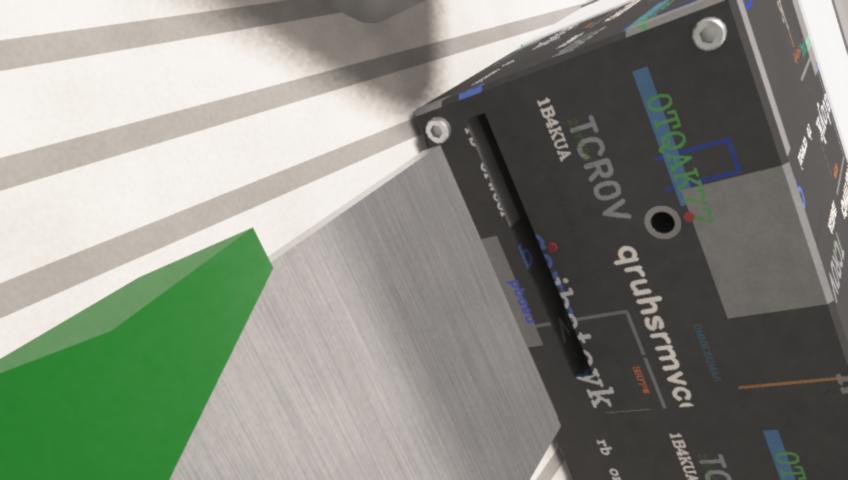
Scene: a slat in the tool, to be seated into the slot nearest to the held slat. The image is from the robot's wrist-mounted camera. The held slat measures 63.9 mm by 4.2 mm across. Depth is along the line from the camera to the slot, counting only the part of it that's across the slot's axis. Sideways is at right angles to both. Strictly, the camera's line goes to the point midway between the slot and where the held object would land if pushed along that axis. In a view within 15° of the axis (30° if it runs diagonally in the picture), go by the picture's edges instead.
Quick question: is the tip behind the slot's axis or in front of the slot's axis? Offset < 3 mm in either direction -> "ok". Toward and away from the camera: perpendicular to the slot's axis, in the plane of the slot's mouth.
ok

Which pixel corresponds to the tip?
[494, 293]

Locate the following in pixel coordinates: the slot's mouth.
[531, 252]

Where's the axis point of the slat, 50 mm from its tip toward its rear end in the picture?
[361, 445]

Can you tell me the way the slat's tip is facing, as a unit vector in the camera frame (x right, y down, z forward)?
[0.48, -0.41, 0.78]

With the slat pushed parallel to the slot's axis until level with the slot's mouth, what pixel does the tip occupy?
[531, 250]

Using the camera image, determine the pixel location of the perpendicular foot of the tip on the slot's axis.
[494, 294]
